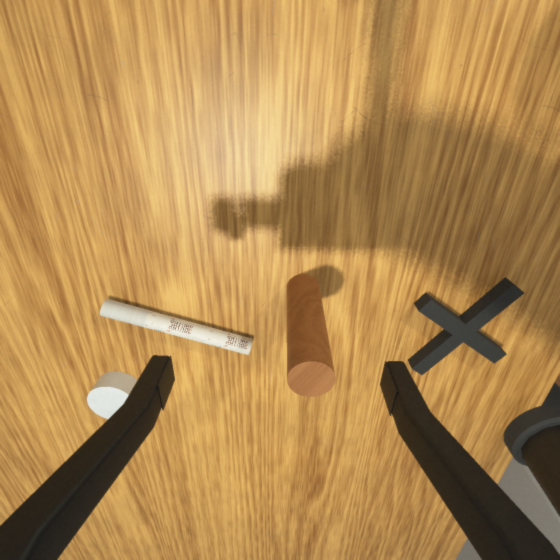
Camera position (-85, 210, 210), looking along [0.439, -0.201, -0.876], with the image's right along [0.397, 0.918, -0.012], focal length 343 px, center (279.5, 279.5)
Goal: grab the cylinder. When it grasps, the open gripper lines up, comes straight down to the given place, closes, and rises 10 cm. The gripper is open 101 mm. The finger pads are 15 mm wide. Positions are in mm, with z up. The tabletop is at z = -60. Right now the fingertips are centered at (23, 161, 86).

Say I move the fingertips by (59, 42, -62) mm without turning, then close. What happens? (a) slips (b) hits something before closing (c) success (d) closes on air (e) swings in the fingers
b
